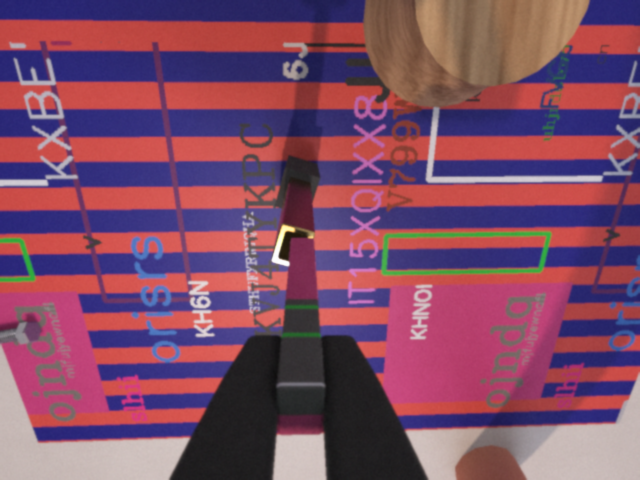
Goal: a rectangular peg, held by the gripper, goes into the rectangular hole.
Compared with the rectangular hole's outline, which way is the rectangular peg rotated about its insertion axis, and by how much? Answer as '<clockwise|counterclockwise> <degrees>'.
counterclockwise 16

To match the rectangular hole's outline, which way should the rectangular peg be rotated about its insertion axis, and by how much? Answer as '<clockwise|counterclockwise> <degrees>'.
clockwise 16

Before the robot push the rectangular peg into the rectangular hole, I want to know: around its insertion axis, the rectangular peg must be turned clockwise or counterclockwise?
Clockwise

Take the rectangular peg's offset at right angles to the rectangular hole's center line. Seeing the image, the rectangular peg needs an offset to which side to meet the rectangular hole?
The left

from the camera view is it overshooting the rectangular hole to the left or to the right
to the right

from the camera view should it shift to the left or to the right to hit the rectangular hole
to the left

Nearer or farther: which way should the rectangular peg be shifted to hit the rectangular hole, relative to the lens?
Farther
